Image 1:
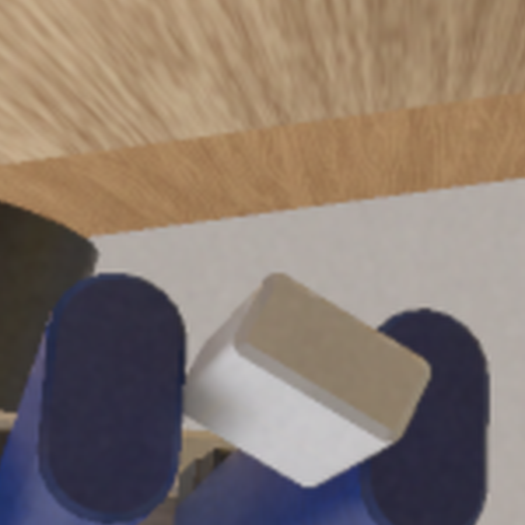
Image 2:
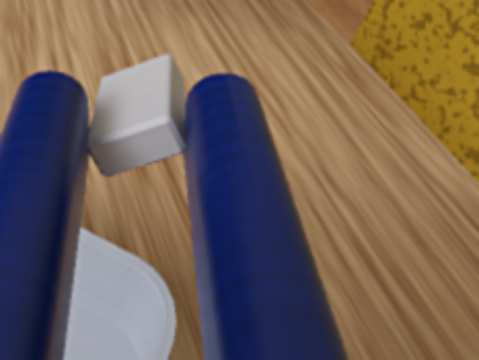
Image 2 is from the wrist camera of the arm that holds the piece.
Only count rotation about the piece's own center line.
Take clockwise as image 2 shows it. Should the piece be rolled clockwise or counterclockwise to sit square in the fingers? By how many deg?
clockwise, 25 deg
